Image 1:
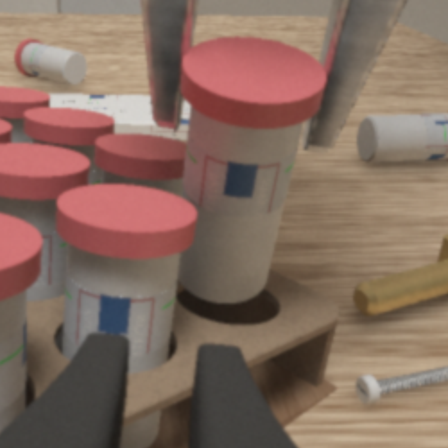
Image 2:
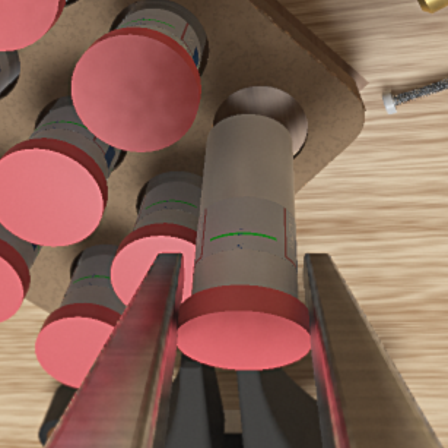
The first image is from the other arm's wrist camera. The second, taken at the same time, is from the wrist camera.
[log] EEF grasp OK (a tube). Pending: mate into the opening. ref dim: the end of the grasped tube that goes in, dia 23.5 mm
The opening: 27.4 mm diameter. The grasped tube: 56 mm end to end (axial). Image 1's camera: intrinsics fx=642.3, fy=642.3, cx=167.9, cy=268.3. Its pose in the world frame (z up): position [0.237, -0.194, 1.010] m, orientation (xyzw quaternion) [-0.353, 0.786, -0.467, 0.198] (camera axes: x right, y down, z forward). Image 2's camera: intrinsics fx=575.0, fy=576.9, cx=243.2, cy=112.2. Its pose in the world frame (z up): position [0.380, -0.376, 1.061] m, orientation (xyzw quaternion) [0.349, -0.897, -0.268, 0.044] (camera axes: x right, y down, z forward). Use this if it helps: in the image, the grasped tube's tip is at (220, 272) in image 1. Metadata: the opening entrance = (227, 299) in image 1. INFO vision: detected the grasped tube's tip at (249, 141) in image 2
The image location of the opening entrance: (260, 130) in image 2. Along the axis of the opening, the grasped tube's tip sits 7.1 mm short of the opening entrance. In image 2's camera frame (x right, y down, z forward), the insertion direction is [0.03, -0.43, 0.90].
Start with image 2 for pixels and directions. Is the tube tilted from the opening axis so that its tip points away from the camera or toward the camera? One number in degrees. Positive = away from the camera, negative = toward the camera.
-19
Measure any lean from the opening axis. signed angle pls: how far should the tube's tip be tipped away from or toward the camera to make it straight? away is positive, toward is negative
+19°
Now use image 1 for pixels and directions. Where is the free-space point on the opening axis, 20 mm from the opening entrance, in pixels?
(239, 227)
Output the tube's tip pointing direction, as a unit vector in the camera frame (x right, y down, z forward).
[-0.06, 0.73, 0.69]
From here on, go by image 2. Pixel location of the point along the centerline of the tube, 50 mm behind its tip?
(244, 316)
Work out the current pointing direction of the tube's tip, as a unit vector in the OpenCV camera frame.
[0.03, -0.71, 0.71]
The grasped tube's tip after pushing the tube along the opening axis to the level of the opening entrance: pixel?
(250, 129)
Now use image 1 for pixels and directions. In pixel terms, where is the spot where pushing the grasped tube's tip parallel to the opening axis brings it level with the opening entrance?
(216, 297)
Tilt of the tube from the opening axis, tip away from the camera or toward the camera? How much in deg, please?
away, 19 degrees
